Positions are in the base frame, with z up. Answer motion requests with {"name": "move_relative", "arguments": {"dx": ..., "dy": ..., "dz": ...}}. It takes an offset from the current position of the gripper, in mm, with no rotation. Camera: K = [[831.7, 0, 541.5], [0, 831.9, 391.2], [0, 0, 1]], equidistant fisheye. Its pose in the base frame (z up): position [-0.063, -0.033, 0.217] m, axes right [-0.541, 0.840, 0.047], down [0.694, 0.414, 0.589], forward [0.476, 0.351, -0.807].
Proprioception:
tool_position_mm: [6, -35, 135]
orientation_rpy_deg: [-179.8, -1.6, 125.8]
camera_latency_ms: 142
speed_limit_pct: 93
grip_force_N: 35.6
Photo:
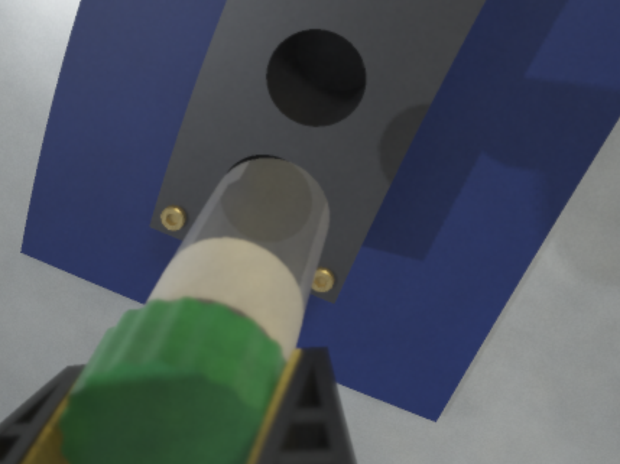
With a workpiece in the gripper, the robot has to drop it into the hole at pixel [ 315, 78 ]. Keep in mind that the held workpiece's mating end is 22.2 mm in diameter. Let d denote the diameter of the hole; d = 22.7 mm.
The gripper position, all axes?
[6, -35, 135]

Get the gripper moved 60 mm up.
{"name": "move_relative", "arguments": {"dx": 0, "dy": 0, "dz": 60}}

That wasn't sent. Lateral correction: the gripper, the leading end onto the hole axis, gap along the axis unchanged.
{"name": "move_relative", "arguments": {"dx": -13, "dy": -6, "dz": 0}}
